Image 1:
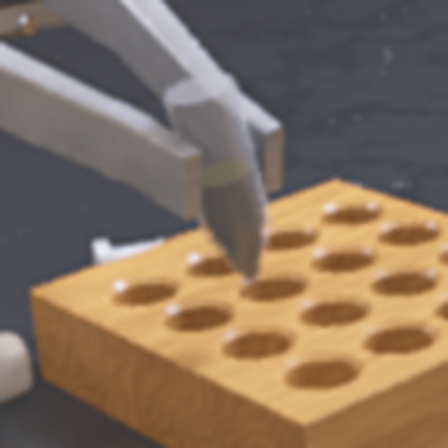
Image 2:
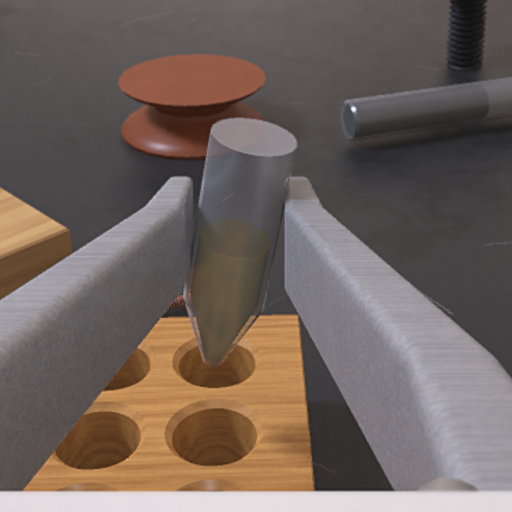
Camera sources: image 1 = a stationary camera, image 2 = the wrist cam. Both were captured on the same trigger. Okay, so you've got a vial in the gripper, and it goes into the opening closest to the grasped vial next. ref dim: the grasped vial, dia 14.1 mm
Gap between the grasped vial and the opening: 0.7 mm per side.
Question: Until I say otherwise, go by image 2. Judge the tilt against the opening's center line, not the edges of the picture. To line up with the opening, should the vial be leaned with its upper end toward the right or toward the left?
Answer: Its upper end should be leaned toward the left.
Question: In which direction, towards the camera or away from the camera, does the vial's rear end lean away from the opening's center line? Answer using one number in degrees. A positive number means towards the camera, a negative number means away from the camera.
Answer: 1
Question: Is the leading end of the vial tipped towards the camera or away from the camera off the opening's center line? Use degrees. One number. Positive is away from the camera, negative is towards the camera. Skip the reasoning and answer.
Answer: 1
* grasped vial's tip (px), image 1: [252, 279]
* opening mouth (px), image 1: [256, 341]
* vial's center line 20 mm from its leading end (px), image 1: [228, 194]
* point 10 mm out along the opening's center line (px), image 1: [251, 298]
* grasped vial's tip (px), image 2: [212, 360]
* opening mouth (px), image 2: [214, 430]
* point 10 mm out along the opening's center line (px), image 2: [212, 384]
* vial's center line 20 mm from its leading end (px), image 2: [230, 263]
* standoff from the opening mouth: 15 mm
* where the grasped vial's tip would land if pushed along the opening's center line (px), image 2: [214, 427]
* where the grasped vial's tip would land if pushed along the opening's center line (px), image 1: [258, 343]
